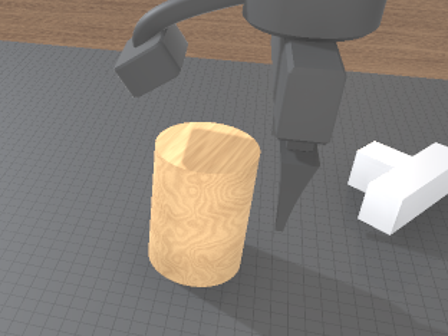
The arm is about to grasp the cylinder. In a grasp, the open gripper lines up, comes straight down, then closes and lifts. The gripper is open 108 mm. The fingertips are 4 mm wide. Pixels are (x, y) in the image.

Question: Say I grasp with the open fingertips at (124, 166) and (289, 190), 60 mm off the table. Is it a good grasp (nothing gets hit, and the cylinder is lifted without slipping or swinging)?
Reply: Yes.
